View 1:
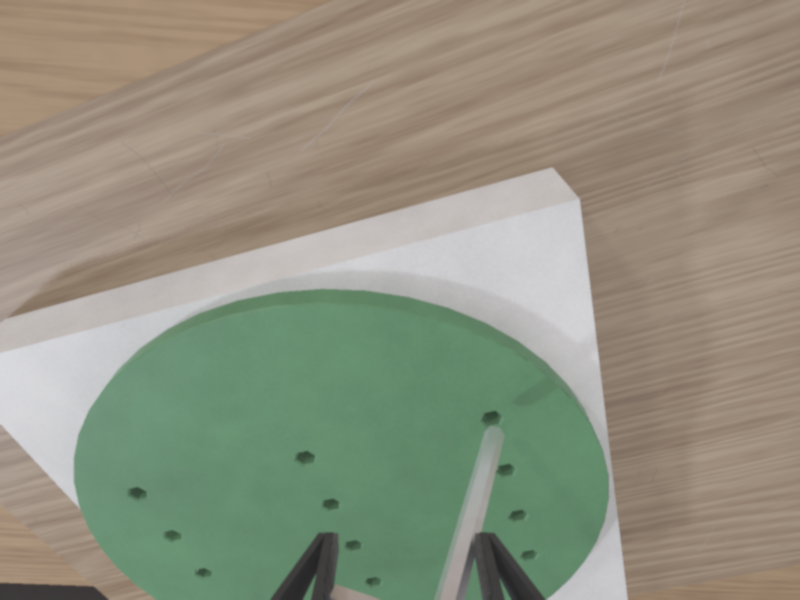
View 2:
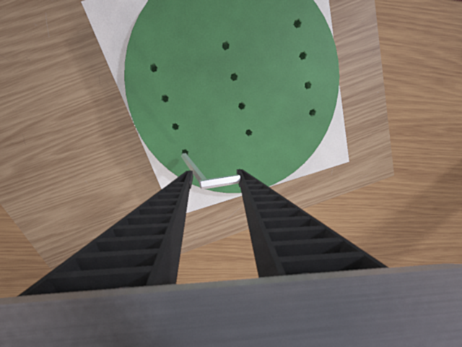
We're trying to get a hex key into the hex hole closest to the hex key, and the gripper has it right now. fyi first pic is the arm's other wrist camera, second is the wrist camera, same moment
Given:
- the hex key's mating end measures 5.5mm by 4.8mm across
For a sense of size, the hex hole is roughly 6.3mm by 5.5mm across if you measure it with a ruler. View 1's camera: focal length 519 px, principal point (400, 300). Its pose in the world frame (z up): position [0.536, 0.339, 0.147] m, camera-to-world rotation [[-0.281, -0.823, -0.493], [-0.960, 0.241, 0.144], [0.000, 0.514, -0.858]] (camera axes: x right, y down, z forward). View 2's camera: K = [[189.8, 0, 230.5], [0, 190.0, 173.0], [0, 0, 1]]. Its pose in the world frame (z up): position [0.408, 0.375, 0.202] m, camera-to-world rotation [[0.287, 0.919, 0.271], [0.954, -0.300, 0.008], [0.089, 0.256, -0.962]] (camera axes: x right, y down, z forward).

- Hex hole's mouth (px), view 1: (492, 419)
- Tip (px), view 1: (494, 432)
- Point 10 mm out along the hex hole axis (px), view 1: (497, 445)
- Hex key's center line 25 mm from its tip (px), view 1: (477, 496)
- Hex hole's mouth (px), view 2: (184, 152)
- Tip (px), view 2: (184, 156)
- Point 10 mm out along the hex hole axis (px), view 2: (183, 154)
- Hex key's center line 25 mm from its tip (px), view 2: (191, 165)
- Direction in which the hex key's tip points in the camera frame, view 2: [-0.41, -0.34, 0.85]
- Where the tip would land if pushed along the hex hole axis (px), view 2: (185, 154)
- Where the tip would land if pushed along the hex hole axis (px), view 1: (491, 414)
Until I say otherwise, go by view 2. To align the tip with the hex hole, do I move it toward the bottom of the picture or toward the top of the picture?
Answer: Up
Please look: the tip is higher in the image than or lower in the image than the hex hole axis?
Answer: Lower
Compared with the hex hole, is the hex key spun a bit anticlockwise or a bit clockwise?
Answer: clockwise
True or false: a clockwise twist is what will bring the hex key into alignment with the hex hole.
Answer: False
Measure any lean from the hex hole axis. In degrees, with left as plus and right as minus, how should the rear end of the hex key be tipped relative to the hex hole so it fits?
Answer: +19°
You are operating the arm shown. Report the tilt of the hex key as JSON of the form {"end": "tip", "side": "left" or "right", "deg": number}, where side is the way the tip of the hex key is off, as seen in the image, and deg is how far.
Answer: {"end": "tip", "side": "left", "deg": 19}
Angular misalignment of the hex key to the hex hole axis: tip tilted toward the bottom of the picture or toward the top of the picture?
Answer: Up
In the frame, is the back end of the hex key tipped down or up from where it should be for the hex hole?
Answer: down
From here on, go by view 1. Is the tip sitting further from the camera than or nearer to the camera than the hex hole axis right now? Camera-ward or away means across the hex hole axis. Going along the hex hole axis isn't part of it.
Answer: Nearer
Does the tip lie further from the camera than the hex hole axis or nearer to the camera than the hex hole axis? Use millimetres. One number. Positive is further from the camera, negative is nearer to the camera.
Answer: -1.9
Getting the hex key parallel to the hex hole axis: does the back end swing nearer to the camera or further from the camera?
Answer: Further
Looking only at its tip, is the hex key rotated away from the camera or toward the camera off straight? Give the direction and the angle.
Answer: Away from the camera, 11°
